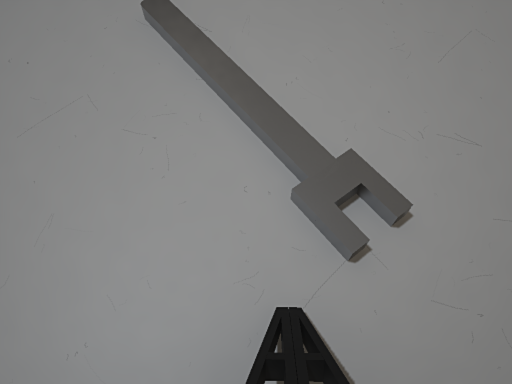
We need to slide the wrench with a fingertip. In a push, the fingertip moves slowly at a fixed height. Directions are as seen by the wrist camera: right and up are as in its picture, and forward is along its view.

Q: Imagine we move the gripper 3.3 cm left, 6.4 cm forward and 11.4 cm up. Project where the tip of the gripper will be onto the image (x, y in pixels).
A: [217, 63]

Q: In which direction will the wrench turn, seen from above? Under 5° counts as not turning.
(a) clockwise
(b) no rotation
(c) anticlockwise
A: a
